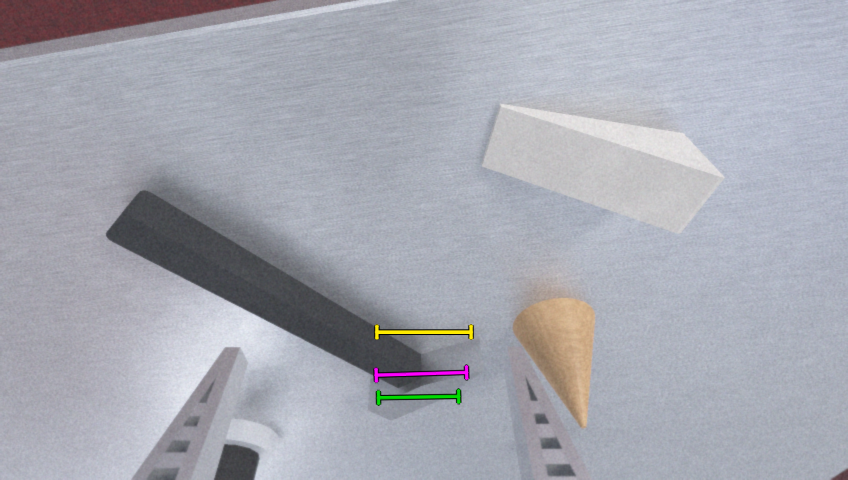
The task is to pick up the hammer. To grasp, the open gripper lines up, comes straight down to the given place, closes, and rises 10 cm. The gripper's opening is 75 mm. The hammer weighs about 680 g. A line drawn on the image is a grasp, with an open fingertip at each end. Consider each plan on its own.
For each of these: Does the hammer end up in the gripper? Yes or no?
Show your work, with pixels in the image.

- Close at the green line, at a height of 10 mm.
Open fingertips: (378, 397) and (458, 396)
Way in: clear.
The fingers overlap it by 19 mm from their tips.
They meet a corner or a slope.
That's too steep for friction to hold.
Answer: No

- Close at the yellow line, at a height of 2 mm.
Open fingertips: (376, 332) and (471, 331)
Way in: a finger hits the hammer at (375, 351).
Answer: No
